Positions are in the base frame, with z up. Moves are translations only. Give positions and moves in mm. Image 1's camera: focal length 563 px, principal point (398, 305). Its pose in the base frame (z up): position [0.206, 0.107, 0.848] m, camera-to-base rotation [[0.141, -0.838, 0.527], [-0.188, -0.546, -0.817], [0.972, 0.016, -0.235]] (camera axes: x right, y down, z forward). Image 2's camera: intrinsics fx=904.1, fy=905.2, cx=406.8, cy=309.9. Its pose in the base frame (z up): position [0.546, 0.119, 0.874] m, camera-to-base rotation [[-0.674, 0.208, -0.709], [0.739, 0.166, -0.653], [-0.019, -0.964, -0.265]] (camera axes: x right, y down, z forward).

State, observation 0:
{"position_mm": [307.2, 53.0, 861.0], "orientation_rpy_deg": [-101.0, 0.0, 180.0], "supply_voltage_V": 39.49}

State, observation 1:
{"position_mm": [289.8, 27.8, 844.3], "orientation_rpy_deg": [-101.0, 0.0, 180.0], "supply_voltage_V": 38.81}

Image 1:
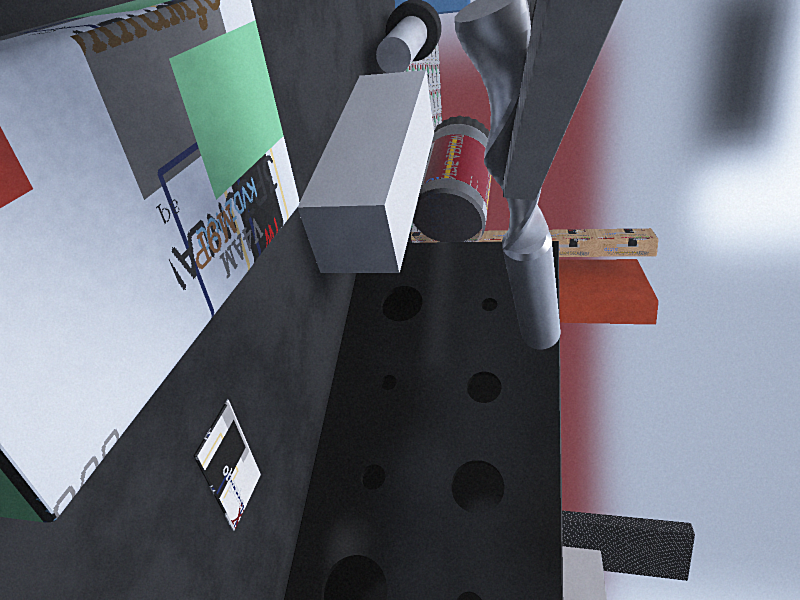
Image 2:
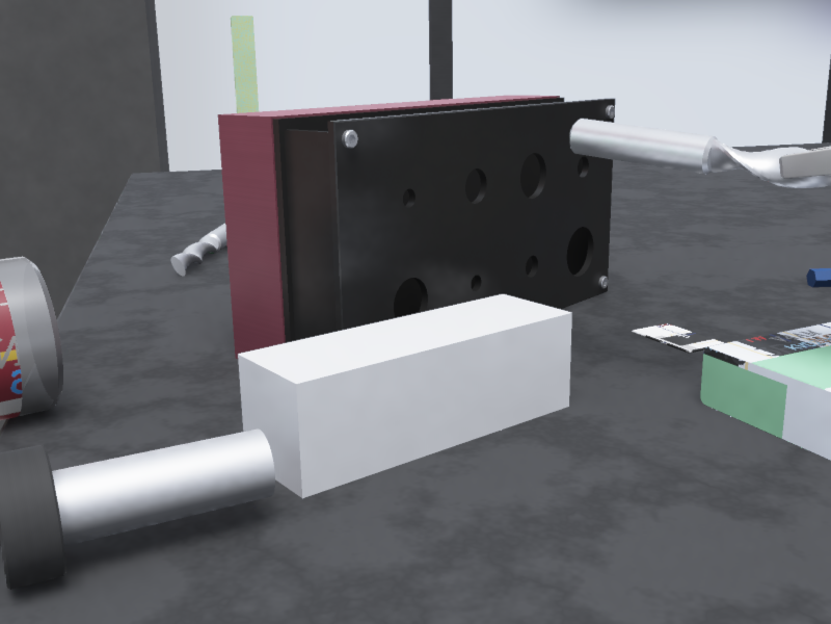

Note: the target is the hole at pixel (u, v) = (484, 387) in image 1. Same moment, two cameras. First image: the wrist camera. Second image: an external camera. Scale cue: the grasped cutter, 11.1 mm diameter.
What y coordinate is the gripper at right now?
27.8

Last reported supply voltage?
38.81 V

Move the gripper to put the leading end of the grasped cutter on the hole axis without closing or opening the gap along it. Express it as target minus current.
[0.8, 0.0, -19.1]
